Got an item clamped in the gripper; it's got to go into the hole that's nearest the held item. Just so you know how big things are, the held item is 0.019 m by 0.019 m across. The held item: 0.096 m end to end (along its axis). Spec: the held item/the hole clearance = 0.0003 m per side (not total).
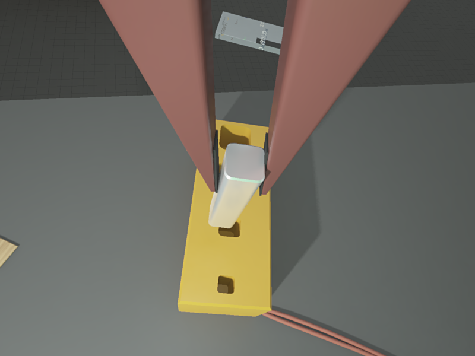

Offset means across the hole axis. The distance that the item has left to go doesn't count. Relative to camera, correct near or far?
Far
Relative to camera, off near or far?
Near
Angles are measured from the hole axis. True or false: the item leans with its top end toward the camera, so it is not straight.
True
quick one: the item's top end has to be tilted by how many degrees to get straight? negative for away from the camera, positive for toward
-7°
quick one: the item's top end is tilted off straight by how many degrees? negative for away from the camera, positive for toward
+7°
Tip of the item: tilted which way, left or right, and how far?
3° to the left
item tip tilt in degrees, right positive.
-3
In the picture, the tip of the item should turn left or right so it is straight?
right
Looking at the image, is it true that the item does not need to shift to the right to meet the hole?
No
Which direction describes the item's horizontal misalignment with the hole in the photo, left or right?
Left
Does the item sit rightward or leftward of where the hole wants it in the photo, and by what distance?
Leftward, 9.4 mm
